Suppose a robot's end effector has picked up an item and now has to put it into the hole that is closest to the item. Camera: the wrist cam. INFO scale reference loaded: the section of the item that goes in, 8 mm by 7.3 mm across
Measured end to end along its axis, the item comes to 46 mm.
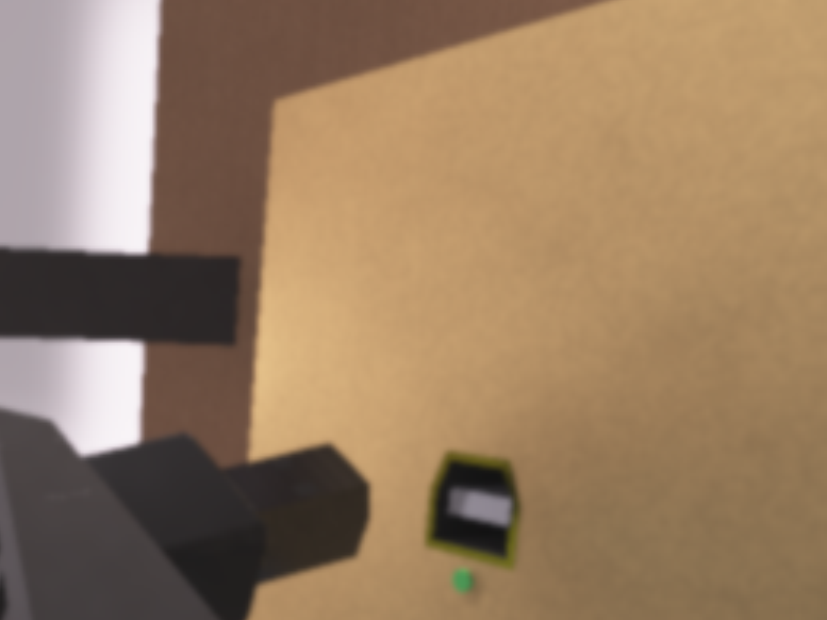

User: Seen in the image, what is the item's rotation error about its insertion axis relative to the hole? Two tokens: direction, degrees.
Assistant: clockwise 30
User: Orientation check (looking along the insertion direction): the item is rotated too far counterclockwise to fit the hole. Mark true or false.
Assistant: False
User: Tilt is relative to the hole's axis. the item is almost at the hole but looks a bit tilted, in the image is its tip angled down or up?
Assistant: its tip is angled up.
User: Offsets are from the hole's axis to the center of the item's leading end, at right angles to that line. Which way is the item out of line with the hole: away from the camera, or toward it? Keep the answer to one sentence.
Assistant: It is out of line away from the camera.
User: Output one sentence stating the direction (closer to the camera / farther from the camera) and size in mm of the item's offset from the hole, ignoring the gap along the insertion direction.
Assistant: The item is 2.7 mm farther from the camera.
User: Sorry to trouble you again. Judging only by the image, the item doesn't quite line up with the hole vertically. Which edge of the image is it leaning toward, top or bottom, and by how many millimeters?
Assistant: Top, 1.6 mm
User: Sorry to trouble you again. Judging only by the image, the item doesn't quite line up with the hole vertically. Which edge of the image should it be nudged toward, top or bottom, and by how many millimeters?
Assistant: Bottom, 1.6 mm
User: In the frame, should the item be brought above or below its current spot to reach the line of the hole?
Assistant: Below
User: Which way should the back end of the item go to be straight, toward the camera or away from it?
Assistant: Toward the camera, by 7°.
